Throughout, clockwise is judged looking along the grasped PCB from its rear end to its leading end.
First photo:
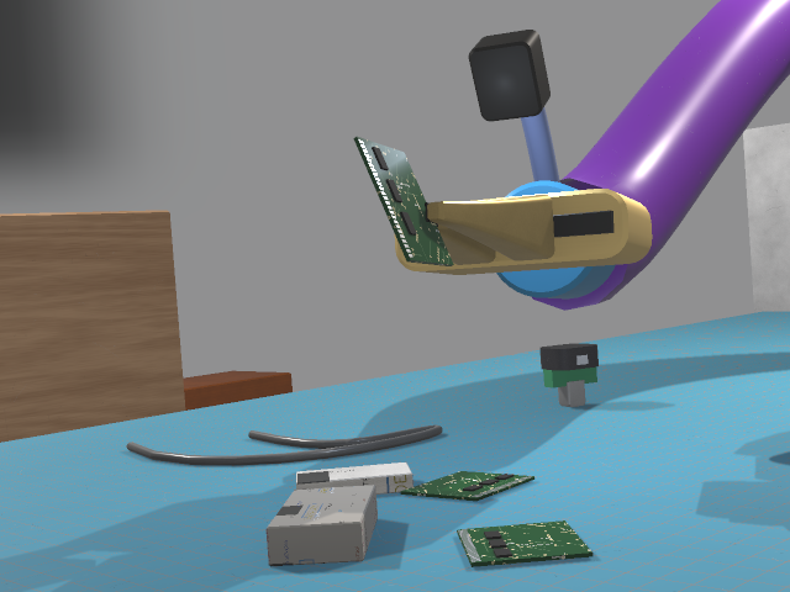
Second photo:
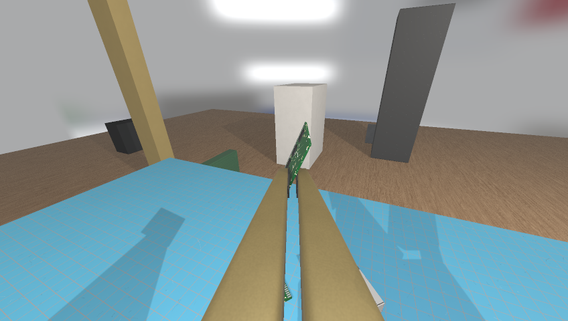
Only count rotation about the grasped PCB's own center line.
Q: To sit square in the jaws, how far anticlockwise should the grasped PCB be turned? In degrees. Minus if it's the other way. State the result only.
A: 22
